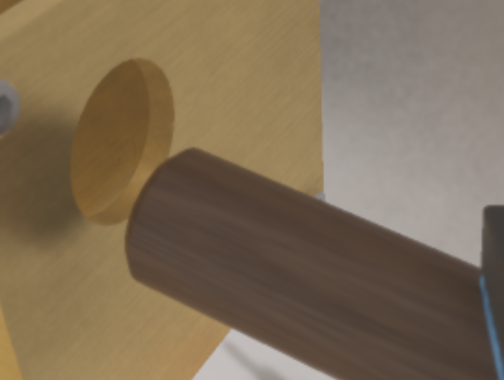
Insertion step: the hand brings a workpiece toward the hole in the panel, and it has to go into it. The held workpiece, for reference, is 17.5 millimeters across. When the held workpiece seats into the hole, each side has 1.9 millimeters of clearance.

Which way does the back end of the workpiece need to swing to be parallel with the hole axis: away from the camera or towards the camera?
towards
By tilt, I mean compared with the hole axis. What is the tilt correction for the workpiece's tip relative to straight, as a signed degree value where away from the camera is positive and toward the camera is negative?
+7°
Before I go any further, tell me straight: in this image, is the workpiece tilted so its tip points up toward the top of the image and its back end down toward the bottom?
Yes
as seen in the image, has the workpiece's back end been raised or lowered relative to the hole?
it's been lowered.
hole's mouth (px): [126, 143]
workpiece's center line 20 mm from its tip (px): [306, 277]
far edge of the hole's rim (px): [167, 158]
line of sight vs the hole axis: 57 degrees
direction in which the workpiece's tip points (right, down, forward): [-0.87, -0.37, 0.34]
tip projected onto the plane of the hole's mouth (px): [110, 194]
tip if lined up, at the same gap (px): [174, 157]
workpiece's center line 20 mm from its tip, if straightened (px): [306, 258]
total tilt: 9 degrees
